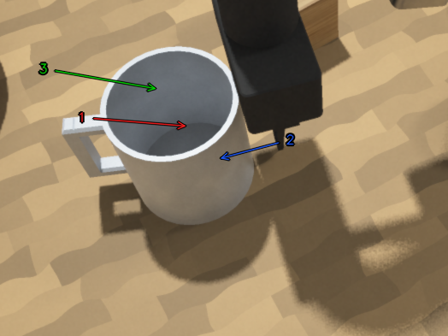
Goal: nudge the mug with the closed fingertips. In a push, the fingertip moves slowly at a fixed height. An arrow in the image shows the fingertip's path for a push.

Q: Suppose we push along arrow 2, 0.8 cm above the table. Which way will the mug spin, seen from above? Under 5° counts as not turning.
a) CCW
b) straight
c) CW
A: b
